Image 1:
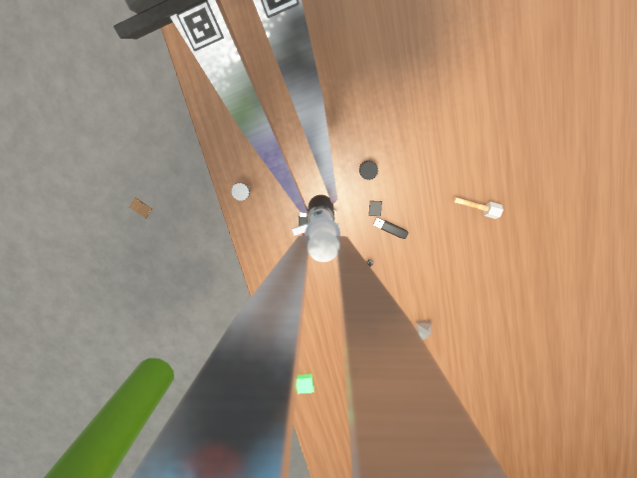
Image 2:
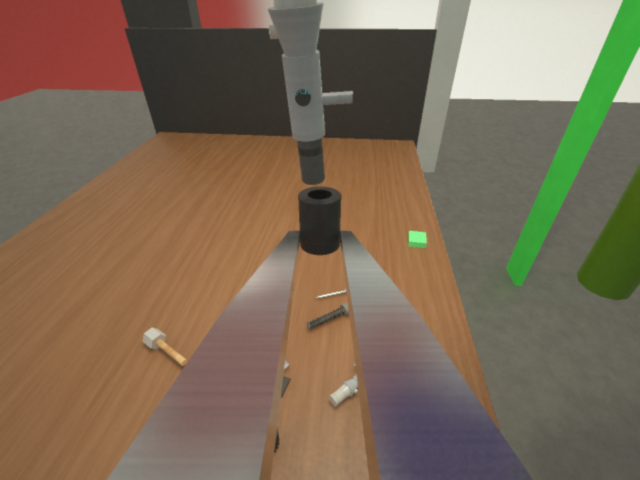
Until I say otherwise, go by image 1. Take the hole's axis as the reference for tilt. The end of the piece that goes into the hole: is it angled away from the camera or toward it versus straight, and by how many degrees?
Away from the camera, 9°

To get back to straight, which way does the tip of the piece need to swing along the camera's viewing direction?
Toward the camera

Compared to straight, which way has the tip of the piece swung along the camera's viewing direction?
Away from the camera

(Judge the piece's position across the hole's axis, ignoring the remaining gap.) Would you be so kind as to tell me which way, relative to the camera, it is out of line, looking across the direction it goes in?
Toward the camera
